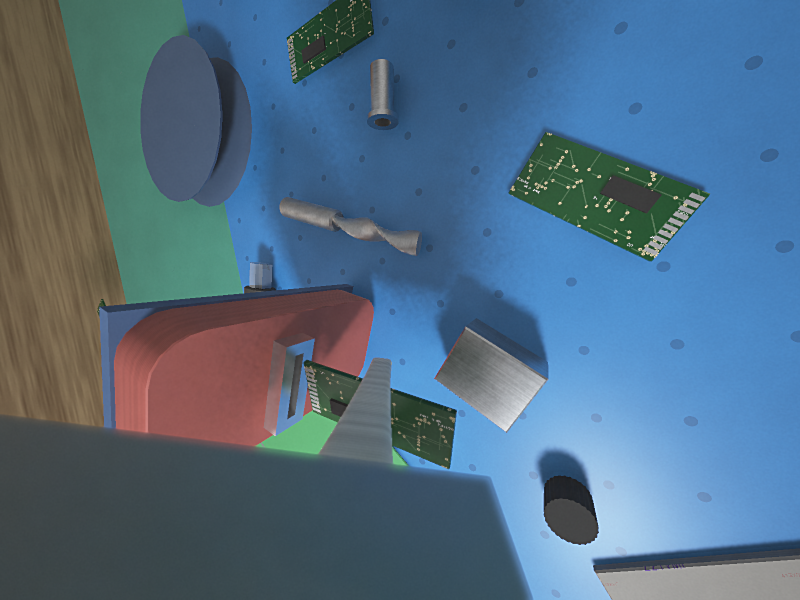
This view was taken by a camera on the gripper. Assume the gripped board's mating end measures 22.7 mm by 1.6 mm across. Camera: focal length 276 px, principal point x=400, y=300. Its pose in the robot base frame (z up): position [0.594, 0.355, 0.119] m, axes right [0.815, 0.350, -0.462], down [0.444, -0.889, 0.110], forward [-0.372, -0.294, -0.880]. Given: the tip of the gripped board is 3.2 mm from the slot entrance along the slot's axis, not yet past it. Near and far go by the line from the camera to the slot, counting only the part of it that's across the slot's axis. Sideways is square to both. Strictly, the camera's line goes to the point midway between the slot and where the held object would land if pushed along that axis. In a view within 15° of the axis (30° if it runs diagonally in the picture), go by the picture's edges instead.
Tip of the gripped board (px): x=309, y=386
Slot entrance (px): x=295, y=386
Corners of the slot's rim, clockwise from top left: x=295, y=355, x=303, y=352, x=294, y=414, x=287, y=419
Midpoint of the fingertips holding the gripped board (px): x=377, y=405
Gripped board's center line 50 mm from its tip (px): x=448, y=439
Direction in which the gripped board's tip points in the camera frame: [-0.91, -0.18, 0.38]
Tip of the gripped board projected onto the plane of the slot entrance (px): x=303, y=383
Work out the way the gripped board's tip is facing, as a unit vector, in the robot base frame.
[-0.96, -0.27, 0.06]
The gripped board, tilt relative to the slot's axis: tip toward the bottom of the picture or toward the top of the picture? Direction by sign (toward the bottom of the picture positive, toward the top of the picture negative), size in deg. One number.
7
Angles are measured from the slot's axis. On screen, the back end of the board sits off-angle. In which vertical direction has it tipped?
Up
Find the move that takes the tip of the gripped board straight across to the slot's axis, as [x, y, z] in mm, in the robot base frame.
[0.0, 0.0, 3.4]
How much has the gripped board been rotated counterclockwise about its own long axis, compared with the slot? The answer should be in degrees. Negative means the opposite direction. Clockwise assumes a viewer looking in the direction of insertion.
17
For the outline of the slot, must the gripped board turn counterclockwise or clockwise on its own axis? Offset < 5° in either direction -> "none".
Clockwise
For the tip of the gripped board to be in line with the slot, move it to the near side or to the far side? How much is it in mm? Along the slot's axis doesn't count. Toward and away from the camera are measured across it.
Near side, 2.6 mm
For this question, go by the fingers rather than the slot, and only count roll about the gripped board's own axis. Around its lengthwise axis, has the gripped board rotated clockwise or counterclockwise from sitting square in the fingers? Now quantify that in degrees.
Counterclockwise, 17°
